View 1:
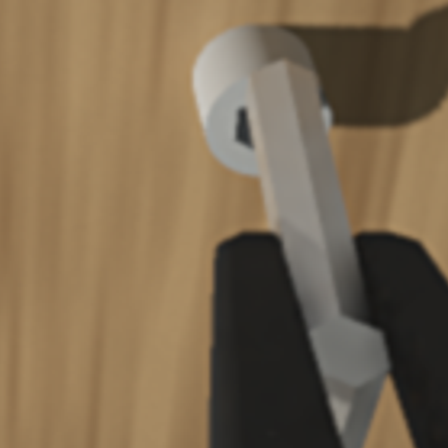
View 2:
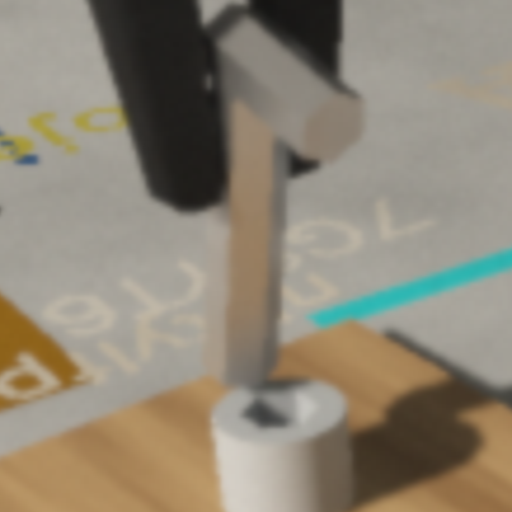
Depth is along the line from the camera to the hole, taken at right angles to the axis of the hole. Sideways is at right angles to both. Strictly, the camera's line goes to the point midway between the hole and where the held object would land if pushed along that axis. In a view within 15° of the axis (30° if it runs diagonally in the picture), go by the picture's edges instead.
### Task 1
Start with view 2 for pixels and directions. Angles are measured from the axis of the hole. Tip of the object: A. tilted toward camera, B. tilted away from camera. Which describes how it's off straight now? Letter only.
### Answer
B
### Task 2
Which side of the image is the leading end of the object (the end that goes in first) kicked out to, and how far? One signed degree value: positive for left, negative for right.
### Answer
7°
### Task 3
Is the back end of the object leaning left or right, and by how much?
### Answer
Right, 7°
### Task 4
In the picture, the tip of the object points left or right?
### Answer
left
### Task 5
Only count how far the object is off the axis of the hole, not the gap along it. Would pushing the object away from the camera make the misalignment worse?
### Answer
Yes
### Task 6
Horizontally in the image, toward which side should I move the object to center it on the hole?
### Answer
The right.
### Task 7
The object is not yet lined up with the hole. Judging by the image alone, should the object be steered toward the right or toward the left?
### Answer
Toward the right
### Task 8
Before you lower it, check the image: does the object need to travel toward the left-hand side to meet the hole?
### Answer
No
